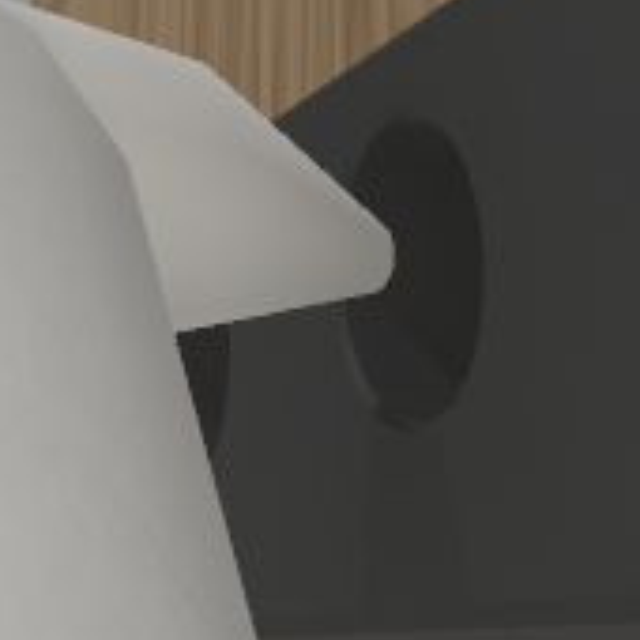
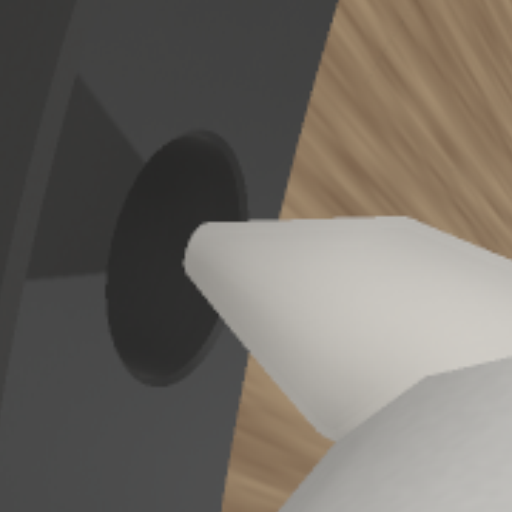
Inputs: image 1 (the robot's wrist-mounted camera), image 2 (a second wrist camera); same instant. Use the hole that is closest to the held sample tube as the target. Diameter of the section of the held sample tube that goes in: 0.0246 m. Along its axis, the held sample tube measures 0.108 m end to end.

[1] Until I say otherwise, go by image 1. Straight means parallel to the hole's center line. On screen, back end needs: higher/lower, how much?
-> Lower, 7°
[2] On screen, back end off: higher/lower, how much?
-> Higher, 7°
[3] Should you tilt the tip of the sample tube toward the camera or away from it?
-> toward
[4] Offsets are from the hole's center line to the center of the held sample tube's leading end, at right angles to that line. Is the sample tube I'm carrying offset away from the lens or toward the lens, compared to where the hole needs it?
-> It's offset away from the lens.
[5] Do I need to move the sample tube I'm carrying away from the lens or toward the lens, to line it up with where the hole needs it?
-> I need to move it toward the lens.
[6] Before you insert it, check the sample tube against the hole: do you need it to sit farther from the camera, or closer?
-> Closer
